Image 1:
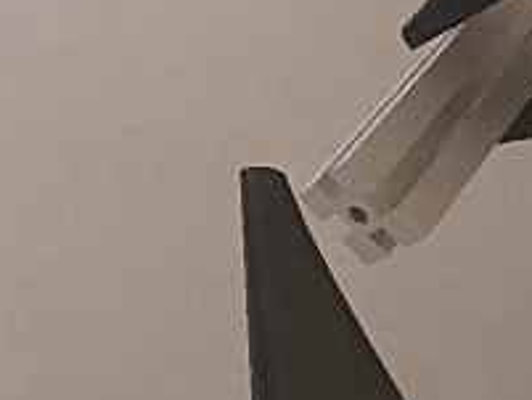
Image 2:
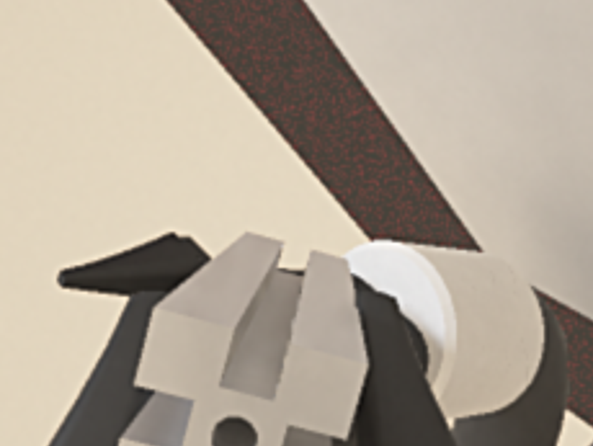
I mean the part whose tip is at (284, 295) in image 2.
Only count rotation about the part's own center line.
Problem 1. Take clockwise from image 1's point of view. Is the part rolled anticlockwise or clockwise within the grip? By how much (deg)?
Anticlockwise, 16°
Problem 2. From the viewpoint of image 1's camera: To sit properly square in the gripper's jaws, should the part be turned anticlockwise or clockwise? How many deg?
Clockwise, 16°
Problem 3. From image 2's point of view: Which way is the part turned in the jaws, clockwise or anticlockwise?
Clockwise
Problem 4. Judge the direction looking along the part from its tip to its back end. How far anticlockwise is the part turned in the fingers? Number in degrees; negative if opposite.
16
